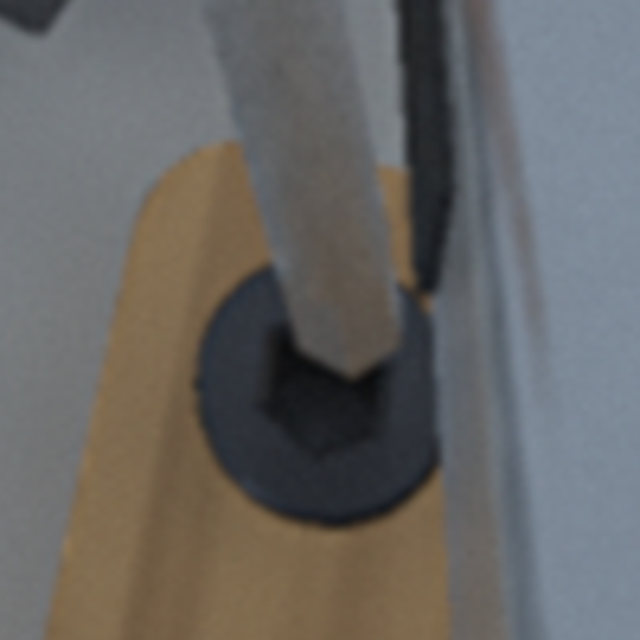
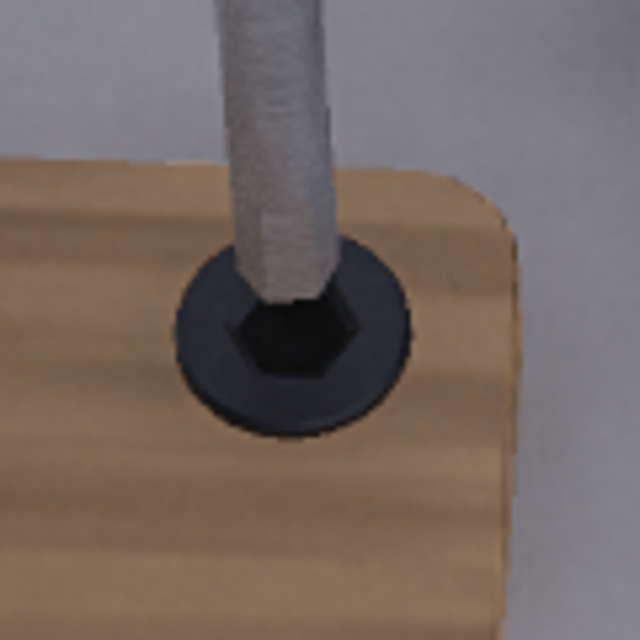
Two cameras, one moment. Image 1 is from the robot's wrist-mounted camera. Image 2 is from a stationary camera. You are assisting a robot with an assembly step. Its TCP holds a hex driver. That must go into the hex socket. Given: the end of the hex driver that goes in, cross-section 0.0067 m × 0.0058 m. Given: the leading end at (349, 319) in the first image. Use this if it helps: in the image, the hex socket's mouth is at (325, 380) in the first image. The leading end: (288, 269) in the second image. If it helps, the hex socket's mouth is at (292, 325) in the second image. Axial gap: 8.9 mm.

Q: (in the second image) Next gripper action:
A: Tilt the hex driver's top 9° toward the camera, pivoting on its leading end. Roll it 11° clockwise, as seen from its top. Shift the hex driver 0.001 m away from the camera. Then guide it straight in.
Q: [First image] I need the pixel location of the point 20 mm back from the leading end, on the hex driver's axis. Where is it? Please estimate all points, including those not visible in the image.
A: (310, 158)
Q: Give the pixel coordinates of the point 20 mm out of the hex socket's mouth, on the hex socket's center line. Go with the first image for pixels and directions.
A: (339, 240)
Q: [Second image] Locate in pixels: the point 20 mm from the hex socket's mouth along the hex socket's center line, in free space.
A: (275, 166)
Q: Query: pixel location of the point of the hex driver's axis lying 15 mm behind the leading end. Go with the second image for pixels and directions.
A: (277, 119)
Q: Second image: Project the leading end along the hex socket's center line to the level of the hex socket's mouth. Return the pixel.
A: (295, 338)
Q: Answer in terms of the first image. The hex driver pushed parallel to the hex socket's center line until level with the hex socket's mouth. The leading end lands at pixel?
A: (343, 378)
